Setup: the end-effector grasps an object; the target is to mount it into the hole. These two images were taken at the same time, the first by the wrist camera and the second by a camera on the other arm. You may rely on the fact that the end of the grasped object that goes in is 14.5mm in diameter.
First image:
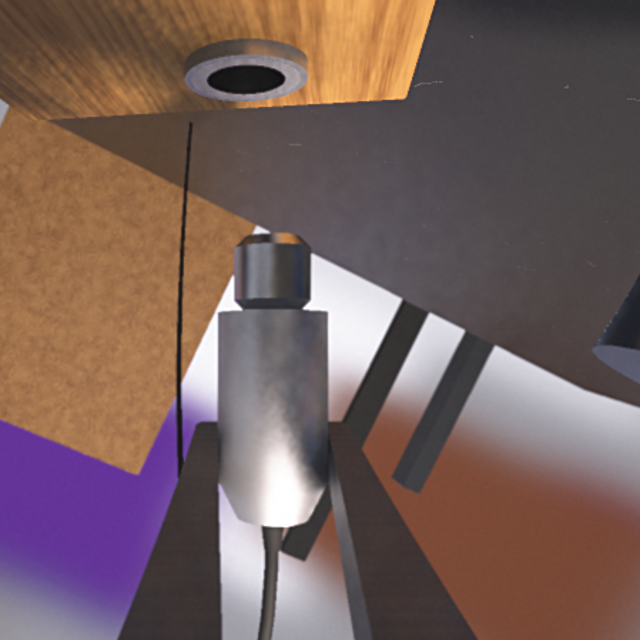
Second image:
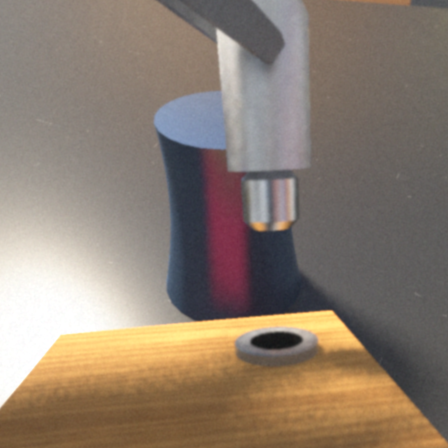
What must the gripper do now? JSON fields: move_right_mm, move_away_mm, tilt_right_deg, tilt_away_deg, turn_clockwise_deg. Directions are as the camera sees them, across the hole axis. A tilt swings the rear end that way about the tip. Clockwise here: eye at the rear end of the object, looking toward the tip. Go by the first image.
{"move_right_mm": -4.9, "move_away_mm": -0.2, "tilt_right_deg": 0, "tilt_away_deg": 0, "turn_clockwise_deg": 0}

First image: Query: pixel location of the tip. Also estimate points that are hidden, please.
(272, 237)

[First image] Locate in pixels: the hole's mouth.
(246, 80)

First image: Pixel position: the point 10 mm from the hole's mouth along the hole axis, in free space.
(246, 133)

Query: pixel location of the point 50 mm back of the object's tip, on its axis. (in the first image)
(272, 505)

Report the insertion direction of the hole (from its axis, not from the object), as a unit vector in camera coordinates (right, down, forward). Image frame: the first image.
[0.00, -1.00, 0.01]

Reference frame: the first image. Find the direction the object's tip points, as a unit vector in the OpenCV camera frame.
[0.00, -1.00, 0.01]

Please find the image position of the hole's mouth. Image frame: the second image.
(276, 340)

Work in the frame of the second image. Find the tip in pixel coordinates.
(271, 227)

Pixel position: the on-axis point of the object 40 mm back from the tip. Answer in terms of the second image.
(263, 45)

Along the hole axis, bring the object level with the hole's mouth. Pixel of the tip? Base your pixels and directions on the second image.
(276, 334)

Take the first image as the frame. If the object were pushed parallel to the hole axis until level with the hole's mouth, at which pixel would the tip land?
(272, 79)
